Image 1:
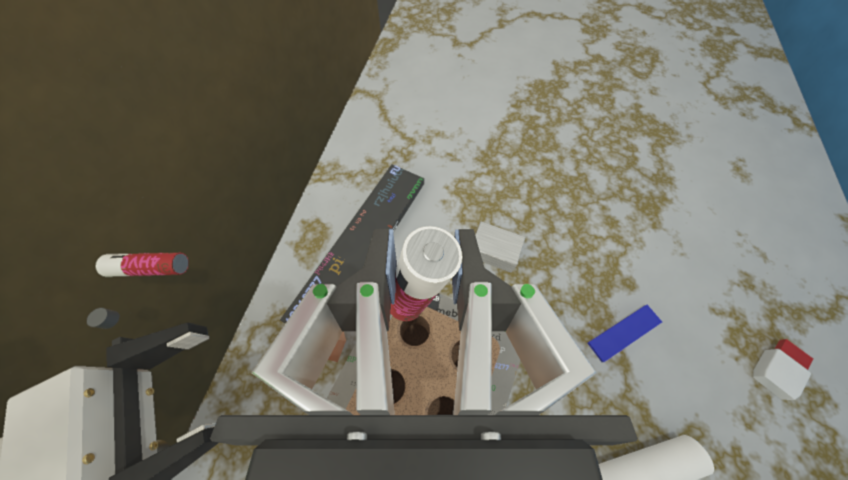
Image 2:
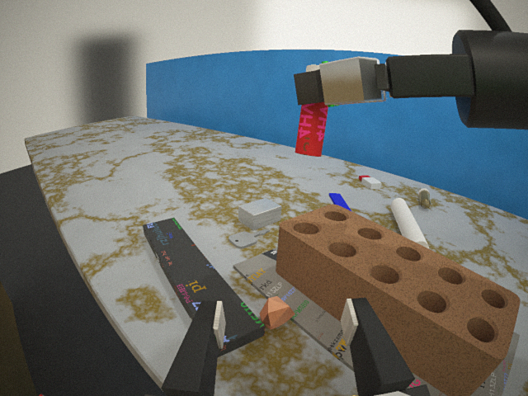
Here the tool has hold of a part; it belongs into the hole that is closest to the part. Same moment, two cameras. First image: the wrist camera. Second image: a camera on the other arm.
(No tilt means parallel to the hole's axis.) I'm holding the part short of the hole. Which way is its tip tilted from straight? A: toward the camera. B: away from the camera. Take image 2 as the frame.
A
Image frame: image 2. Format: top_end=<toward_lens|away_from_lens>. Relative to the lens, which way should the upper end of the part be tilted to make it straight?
top_end=toward_lens
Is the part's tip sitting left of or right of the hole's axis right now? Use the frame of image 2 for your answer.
Left
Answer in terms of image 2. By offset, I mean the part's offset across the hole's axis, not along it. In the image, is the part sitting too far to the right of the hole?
No
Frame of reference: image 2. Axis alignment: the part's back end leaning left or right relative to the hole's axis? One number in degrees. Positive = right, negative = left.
3
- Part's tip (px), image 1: (405, 302)
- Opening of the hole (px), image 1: (414, 329)
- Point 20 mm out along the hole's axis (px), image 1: (414, 325)
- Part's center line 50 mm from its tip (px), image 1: (422, 271)
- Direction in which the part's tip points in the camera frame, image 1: [-0.19, 0.42, 0.89]
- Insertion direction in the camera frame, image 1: [0.00, 0.43, 0.90]
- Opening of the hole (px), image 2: (306, 226)
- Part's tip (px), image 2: (307, 154)
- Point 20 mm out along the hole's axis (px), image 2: (309, 206)
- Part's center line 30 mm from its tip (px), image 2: (313, 117)
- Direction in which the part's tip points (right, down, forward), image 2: [-0.13, 0.96, 0.25]
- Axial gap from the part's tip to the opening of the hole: 6.5 cm
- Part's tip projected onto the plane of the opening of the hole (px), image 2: (300, 226)
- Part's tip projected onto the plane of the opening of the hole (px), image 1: (410, 323)
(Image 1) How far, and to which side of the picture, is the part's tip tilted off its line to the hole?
11° to the left
